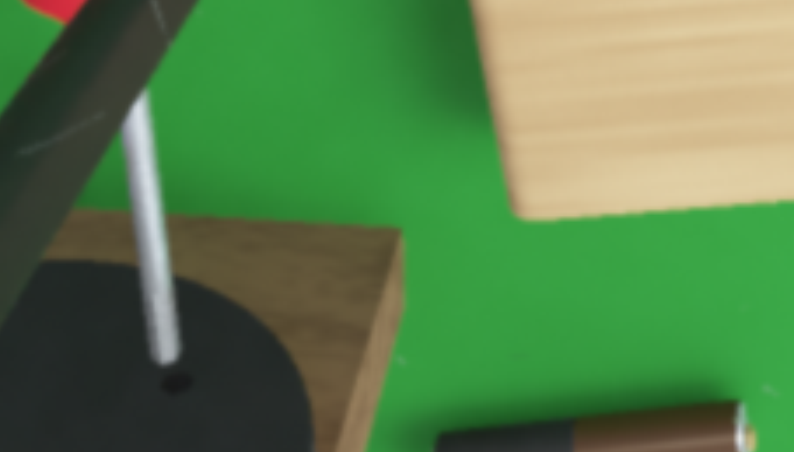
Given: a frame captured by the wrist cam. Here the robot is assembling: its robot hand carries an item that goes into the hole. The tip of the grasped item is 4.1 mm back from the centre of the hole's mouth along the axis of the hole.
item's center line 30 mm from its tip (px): [137, 132]
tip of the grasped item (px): [166, 355]
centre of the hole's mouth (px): [177, 382]

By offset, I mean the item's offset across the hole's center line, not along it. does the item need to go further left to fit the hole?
no

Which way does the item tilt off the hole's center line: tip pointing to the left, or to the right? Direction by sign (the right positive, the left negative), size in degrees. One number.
2

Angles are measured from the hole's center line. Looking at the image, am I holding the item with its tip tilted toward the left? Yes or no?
No
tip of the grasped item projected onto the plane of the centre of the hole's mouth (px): [168, 383]

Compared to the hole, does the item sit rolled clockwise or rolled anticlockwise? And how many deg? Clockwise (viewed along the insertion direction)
Unclear from this view: somewhere between 23° clockwise and 20° anticlockwise. A closer look or another angle would help.
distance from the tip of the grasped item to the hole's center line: 0.9 mm
